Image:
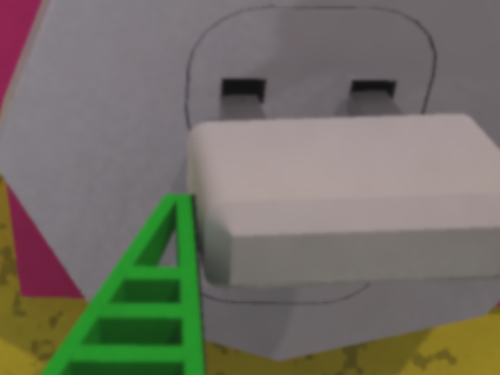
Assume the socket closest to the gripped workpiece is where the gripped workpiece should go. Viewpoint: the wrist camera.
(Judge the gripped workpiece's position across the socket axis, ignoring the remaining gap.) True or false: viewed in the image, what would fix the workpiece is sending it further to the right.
True

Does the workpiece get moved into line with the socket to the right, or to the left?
right

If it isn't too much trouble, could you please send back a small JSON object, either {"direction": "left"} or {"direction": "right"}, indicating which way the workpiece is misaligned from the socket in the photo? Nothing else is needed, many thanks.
{"direction": "left"}

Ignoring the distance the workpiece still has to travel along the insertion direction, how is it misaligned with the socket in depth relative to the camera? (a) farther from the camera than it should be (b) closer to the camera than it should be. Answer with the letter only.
a

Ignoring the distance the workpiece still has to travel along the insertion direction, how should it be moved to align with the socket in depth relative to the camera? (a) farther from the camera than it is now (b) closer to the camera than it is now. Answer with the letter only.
b

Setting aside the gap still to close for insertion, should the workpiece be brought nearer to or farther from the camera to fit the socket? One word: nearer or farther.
nearer

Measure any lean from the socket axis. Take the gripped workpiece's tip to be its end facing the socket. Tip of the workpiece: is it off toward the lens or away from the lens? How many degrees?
Away from the lens, 9°

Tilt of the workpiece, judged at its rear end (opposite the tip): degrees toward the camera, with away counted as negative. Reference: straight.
9°

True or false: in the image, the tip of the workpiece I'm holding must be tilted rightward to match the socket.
True

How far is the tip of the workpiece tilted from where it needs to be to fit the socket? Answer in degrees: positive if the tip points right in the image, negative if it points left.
-7°
